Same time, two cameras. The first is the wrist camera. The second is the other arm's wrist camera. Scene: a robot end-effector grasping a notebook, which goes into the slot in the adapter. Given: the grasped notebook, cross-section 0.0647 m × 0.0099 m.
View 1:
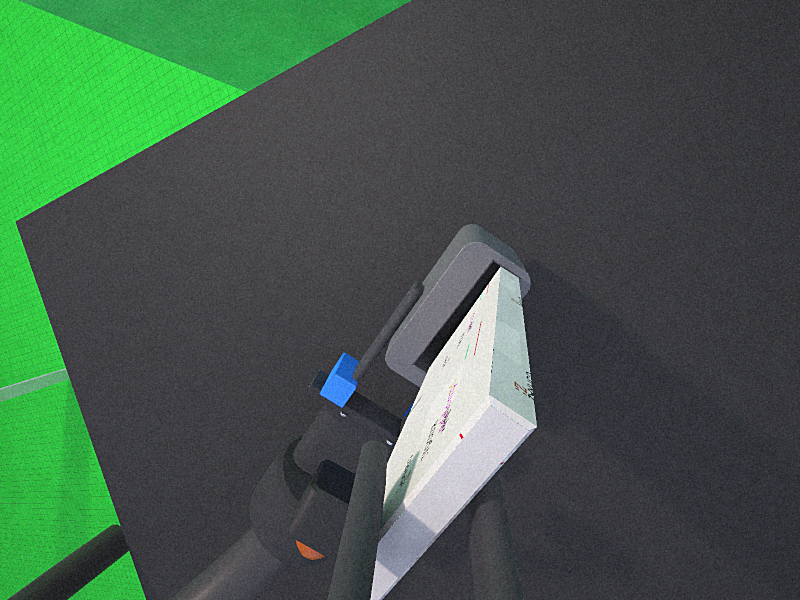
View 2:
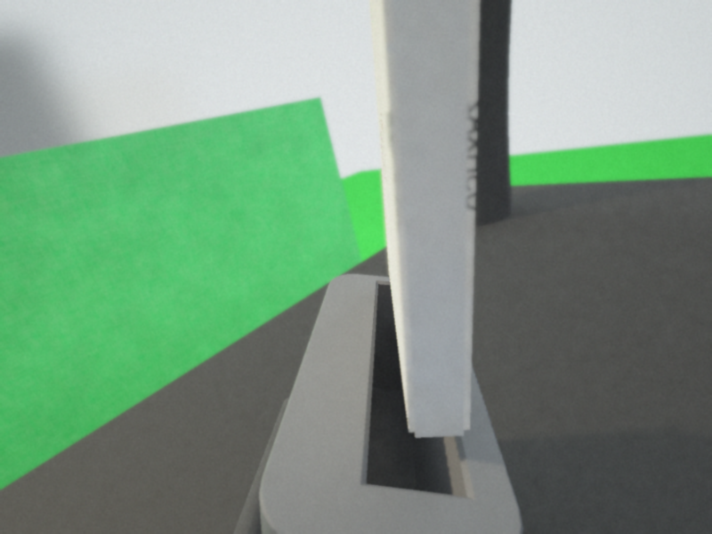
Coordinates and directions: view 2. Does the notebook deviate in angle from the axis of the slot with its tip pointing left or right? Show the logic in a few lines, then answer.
Tip at (415, 328)
50 mm back along its center line: (406, 113)
If it were straight, that would be at (448, 112)
The difference has a component of 41.4 px left
At about 5.15 px/mm, that's 41.4 / 5.15 = 8.0 mm
Its back end leans asin(8.0 / 50) = 9° that way, so its tip points right
Answer: right
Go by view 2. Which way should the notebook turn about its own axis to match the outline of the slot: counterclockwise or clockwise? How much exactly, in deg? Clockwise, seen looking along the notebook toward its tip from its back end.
clockwise, 3 deg
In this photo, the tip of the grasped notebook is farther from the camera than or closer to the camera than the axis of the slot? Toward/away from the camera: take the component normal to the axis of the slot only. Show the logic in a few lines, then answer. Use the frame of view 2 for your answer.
View 2: tip at (415, 328), slot at (406, 347)
View 1: tip at (471, 324), slot at (463, 324)
Let g be the gap along the axis, d the offset away from view 2's camera, and s the offset to the right in view 2
s ≈ 1.6 mm
In view 2 it looks 5.0 mm out along the axis: 0.81 g + 0.58 d - 0.01 s = 5.0
In view 1 it looks 0.0 mm out along the axis: 0.41 g - 0.62 d + 0.67 s = 0.0
Solving: g = 3.4 mm, d = 4.0 mm
Answer: farther
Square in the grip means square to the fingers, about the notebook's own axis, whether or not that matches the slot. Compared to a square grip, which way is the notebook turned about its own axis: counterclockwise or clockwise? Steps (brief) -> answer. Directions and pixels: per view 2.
Across its tip, its midline runs from (400, 329) to (431, 327)
Square in the fingers, that would run from (402, 333) to (429, 323)
So it's rolled about 27° clockwise
Answer: clockwise
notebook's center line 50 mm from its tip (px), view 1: (460, 365)
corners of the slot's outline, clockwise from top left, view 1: (493, 261), (520, 279), (437, 380), (413, 365)
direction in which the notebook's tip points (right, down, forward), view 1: [0.26, -0.24, 0.93]
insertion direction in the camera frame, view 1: [0.13, -0.34, 0.93]
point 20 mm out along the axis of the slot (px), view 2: (416, 273)
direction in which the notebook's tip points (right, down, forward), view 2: [0.11, 0.92, 0.37]
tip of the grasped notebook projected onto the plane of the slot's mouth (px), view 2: (414, 339)
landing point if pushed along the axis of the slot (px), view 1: (471, 321)
